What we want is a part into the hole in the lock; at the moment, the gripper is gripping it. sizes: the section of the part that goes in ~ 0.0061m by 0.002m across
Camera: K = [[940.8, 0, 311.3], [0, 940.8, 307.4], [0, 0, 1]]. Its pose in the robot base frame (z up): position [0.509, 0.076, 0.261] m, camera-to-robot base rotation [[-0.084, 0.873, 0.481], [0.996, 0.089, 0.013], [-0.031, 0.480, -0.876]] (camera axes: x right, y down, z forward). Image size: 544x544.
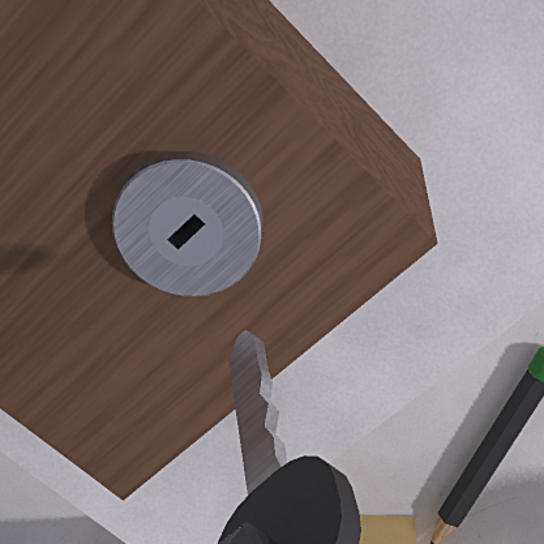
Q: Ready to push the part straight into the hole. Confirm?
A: No. Tilt the part's back end 10.9° to the left, pivoting on its tip. Move the part 12.9 mm to the left and 3.5 mm nearer to the camera. Then slide it straight in.
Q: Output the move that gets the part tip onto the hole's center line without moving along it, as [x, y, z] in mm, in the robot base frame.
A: [-5.9, -12.0, 0.0]
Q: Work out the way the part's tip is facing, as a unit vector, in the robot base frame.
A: [-0.02, -0.19, -0.98]
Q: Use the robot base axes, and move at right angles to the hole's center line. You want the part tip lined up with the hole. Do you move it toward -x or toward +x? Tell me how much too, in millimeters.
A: 5.9 mm -x
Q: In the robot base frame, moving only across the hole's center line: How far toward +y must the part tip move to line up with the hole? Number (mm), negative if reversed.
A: -12.0
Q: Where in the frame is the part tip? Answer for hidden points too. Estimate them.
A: [246, 337]
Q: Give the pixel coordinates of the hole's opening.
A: [186, 231]
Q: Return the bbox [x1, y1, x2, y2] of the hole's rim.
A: [166, 213, 205, 249]
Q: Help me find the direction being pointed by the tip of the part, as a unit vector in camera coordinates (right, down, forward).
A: [-0.15, -0.51, 0.85]
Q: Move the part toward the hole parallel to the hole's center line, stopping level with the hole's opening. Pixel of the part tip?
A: [258, 271]
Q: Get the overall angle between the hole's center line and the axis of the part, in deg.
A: 10.9
